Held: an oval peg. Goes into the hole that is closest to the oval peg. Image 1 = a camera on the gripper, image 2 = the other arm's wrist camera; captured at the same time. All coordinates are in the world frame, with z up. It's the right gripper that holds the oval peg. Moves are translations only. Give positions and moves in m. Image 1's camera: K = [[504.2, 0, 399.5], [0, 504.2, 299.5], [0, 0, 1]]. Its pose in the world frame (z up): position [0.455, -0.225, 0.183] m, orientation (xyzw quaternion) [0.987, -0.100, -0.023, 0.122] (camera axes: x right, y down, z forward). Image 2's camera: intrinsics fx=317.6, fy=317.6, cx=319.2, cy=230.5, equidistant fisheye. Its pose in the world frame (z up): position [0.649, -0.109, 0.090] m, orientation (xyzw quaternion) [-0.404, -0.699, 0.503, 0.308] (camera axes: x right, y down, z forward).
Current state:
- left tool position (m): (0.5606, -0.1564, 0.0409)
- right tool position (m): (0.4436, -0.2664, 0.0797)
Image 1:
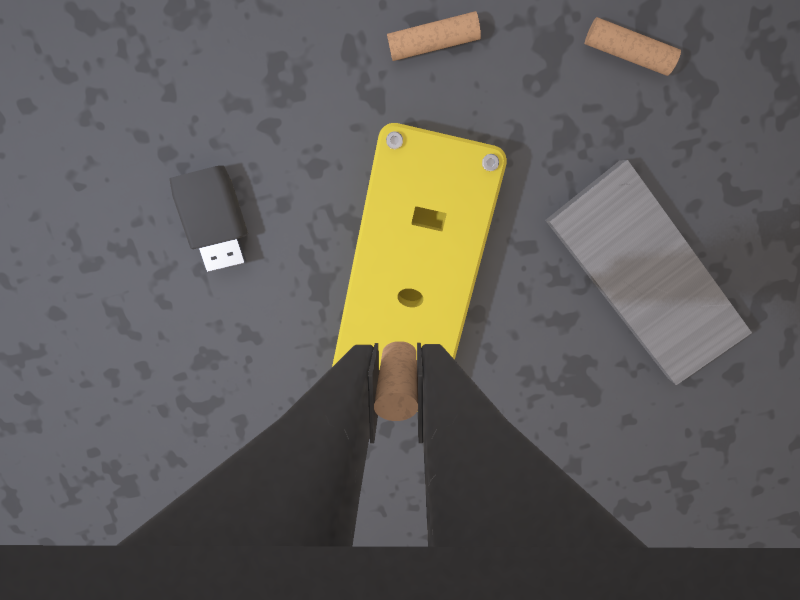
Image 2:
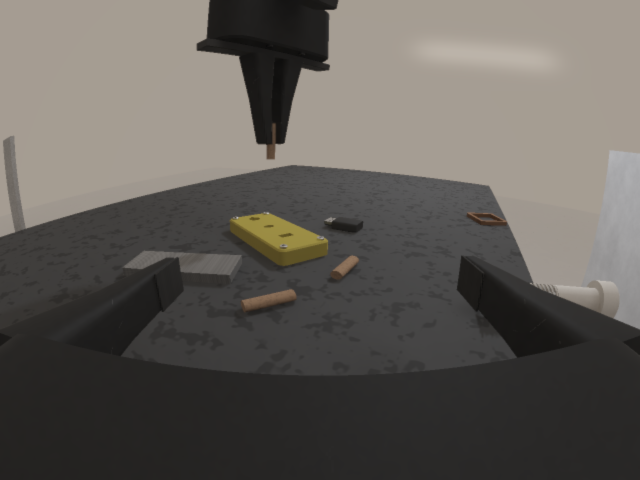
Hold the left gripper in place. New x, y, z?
(0.5606, -0.1564, 0.0409)
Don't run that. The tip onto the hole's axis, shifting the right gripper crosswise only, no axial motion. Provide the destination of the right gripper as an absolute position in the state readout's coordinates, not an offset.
(0.4461, -0.2673, 0.0797)
